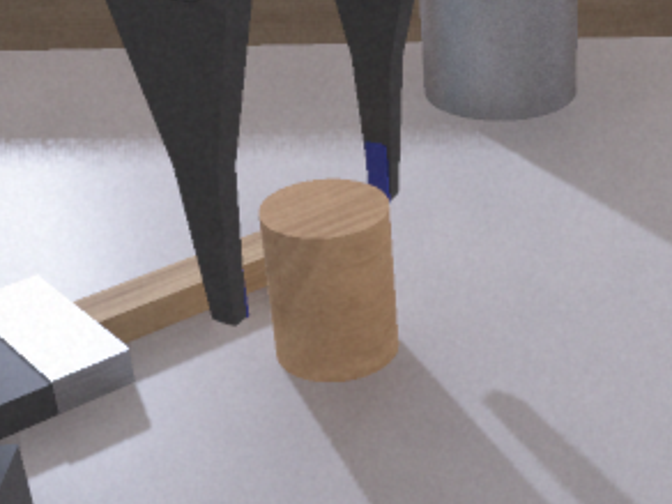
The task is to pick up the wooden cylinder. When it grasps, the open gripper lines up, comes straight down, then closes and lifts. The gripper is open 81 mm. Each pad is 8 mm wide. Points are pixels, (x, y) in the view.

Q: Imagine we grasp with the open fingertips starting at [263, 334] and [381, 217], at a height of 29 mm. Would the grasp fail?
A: No
